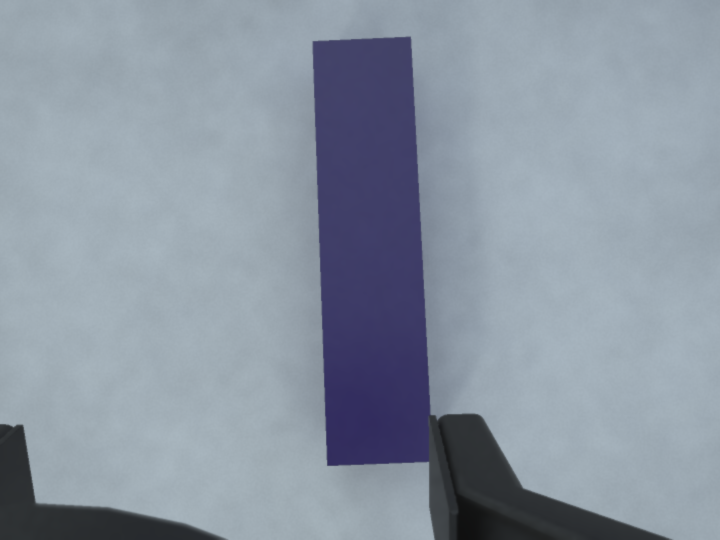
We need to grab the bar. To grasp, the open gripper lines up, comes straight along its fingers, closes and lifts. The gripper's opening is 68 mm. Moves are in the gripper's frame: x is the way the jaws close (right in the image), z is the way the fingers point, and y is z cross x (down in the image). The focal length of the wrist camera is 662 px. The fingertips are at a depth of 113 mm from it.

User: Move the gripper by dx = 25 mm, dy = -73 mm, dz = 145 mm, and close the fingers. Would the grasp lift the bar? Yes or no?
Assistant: Yes

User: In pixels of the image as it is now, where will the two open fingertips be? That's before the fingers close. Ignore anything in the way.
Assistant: (268, 69) and (458, 64)

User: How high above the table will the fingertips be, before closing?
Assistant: 8 mm
